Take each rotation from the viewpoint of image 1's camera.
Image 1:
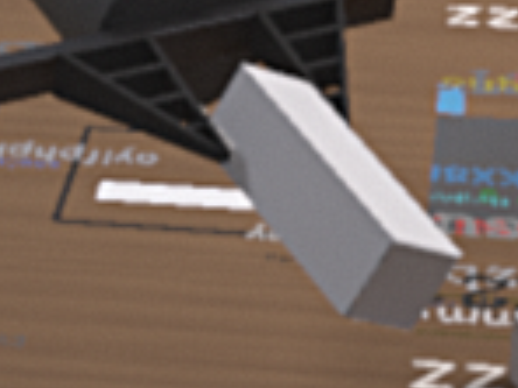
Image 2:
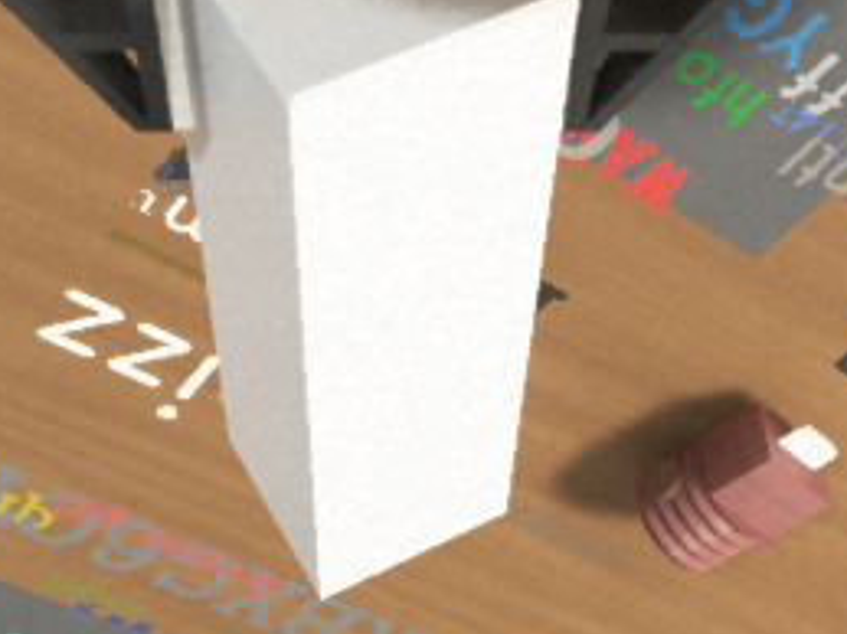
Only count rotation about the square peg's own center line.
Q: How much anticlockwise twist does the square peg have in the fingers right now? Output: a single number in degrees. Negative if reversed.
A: -28
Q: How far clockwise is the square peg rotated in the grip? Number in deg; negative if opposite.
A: 28
